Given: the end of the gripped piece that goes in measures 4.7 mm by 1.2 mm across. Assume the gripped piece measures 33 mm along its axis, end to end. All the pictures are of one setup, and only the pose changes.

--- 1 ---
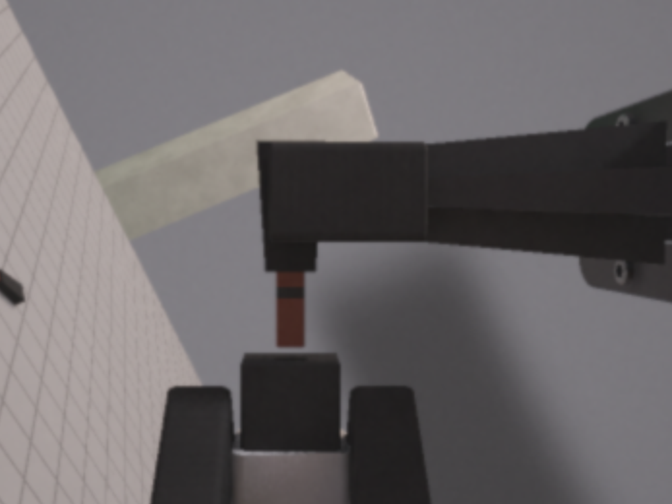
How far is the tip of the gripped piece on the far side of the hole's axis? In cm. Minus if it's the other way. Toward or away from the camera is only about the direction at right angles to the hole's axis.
0.0
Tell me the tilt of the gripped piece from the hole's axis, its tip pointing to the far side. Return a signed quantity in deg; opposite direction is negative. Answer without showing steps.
0
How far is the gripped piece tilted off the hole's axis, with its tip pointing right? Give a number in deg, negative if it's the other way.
0
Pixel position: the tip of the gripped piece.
(290, 347)
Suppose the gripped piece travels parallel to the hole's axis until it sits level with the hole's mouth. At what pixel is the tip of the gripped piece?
(290, 358)
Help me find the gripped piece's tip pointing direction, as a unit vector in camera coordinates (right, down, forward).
[0.00, 1.00, 0.03]

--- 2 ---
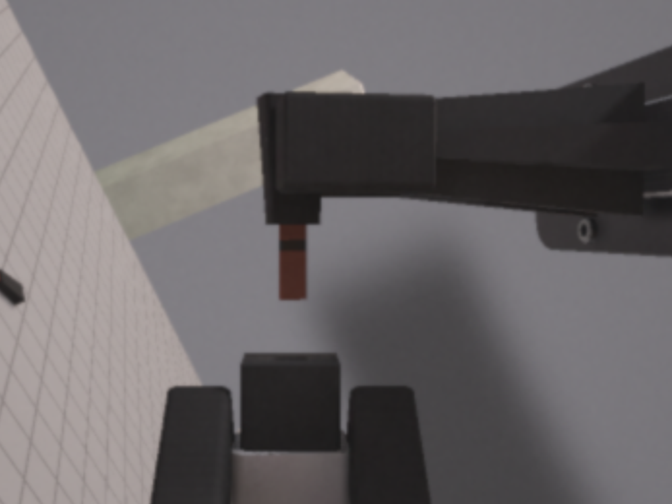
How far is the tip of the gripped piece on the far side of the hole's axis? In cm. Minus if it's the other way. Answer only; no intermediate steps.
0.1
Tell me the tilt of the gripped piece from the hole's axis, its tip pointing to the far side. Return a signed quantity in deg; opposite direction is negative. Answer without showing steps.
0
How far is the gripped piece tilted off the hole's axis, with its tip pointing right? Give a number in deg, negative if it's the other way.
0
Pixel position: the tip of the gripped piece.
(293, 299)
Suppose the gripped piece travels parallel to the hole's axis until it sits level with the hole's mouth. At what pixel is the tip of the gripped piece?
(293, 357)
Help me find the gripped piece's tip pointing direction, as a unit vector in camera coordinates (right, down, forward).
[0.00, 1.00, 0.03]

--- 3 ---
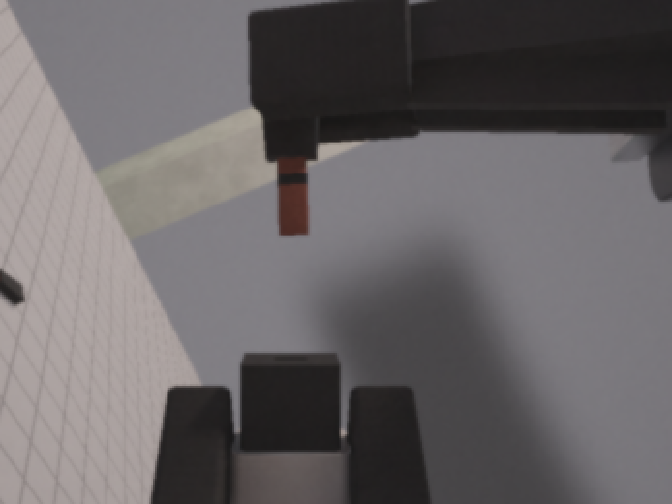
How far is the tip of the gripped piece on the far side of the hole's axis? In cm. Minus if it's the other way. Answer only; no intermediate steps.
-0.3
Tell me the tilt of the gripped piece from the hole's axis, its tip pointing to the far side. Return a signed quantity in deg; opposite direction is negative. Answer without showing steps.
-7
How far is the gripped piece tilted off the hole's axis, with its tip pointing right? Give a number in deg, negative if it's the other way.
2
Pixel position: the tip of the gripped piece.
(293, 235)
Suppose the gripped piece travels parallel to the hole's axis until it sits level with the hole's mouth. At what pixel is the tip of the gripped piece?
(293, 362)
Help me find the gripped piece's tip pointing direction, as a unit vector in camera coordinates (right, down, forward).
[0.03, 0.99, -0.10]

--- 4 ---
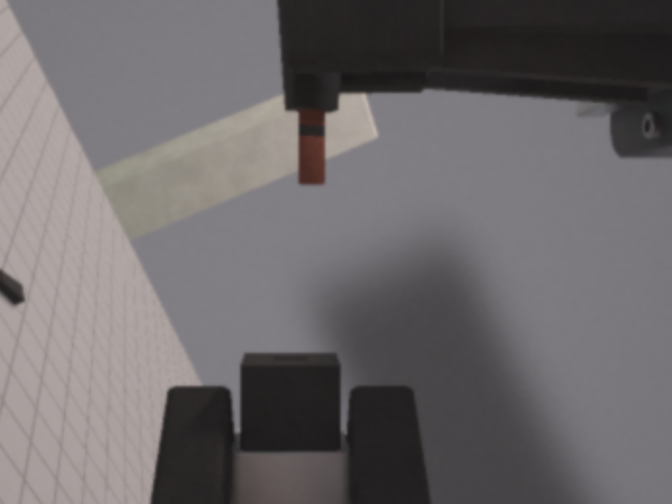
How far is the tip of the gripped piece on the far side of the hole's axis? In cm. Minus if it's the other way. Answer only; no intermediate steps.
0.4
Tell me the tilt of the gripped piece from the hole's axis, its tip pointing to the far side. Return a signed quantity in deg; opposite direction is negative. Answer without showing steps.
0
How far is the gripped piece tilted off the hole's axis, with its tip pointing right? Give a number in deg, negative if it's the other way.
0
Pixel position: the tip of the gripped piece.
(311, 184)
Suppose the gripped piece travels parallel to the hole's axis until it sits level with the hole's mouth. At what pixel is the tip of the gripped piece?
(311, 354)
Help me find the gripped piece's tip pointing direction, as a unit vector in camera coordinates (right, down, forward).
[0.00, 1.00, 0.02]

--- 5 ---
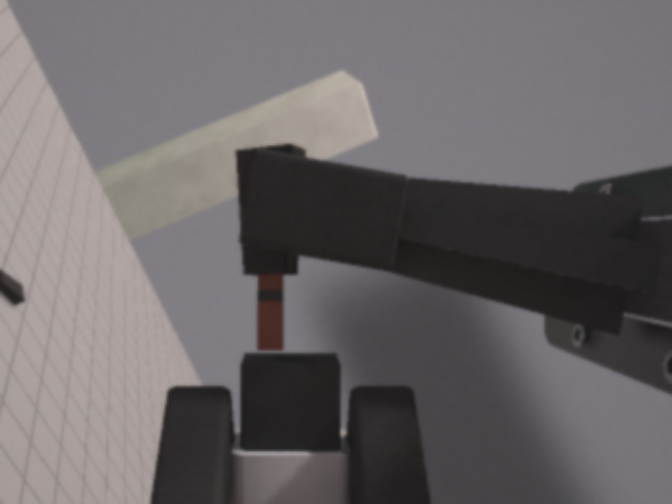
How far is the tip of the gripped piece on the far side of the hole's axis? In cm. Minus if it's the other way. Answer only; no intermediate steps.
0.0
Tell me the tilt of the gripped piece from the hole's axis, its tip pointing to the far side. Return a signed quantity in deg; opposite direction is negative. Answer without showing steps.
-7
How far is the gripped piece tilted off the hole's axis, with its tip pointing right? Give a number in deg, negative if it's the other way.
0
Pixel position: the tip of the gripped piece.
(270, 350)
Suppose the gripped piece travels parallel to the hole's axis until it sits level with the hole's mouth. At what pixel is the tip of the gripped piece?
(270, 358)
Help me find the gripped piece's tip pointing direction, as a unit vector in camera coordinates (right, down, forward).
[0.00, 1.00, -0.09]
